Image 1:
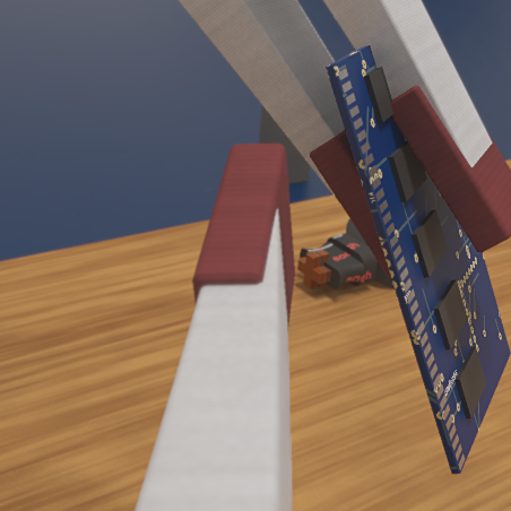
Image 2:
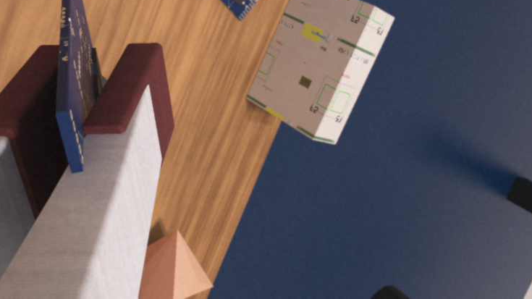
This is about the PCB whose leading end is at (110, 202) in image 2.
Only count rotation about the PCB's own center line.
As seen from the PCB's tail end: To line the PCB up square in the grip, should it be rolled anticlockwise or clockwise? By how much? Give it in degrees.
17 degrees clockwise
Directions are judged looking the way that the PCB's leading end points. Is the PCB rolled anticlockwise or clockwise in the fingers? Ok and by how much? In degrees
17 degrees anticlockwise
